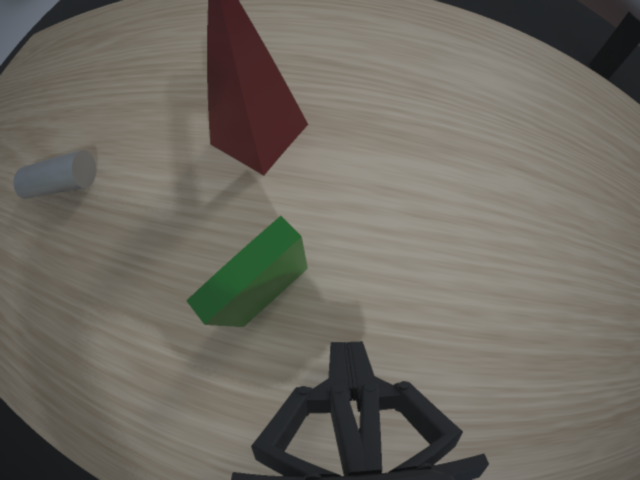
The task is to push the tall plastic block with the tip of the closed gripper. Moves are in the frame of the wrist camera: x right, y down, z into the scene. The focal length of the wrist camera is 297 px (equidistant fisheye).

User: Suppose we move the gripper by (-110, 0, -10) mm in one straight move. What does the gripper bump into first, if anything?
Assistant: Nothing
